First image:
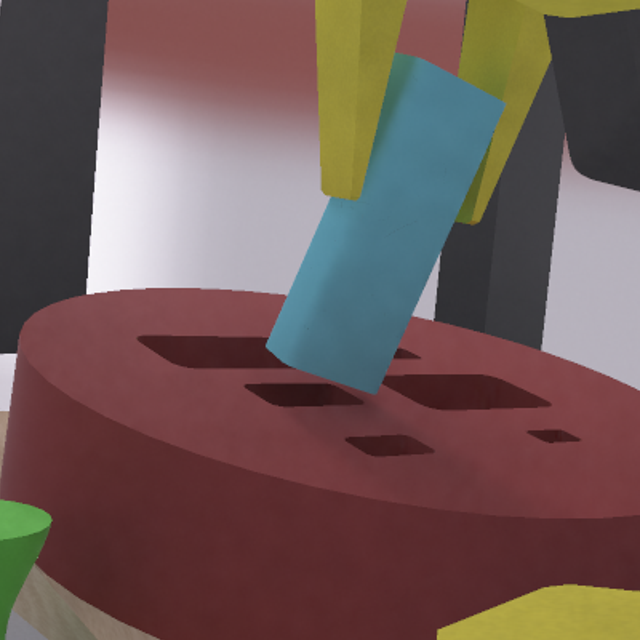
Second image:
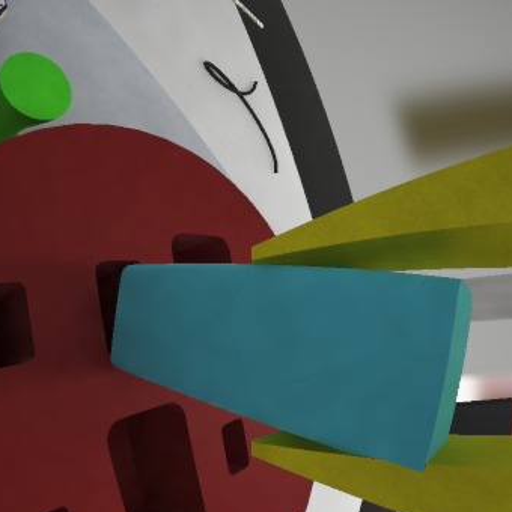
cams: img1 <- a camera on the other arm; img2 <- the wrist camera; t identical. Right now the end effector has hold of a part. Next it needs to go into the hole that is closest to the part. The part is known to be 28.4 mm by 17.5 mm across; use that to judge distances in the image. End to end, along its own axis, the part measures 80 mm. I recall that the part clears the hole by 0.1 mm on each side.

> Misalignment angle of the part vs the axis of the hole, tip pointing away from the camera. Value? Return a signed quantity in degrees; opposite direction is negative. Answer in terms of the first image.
-5
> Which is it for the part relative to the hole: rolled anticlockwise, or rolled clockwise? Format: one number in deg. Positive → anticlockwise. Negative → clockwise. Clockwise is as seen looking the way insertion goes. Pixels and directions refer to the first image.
-11
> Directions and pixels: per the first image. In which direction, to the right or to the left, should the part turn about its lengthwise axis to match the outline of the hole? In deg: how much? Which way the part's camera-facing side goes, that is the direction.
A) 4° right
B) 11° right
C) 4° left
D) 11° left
B
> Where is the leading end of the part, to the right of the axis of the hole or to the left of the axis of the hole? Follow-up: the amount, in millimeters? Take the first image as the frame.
3.0 mm right
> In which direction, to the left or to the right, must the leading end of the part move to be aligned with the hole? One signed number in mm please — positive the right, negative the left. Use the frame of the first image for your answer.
-3.0
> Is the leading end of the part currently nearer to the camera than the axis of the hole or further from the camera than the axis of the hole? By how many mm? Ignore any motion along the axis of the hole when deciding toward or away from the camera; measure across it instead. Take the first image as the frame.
2.7 mm further
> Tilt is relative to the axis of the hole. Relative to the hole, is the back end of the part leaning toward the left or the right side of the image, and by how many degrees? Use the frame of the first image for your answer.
Toward the right side, 13 degrees
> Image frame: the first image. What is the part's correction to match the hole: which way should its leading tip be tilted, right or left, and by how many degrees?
Right, 13 degrees
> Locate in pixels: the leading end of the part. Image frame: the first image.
[321, 370]
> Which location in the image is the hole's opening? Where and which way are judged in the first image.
[304, 394]
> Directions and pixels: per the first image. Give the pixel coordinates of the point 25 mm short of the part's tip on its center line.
[360, 280]
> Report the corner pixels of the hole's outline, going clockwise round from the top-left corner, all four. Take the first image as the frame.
[238, 383], [330, 382], [369, 404], [275, 407]
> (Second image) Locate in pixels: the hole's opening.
[126, 308]
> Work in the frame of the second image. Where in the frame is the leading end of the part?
[142, 318]
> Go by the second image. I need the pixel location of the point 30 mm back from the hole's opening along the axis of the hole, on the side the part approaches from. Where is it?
[197, 287]
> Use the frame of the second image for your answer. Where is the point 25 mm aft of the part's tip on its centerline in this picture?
[202, 329]
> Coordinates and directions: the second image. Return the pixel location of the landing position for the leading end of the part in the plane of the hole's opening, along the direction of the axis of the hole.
[129, 321]
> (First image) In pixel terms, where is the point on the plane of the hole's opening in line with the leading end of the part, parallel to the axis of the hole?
[316, 393]
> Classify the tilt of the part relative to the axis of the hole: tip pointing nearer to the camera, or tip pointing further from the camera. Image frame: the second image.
further
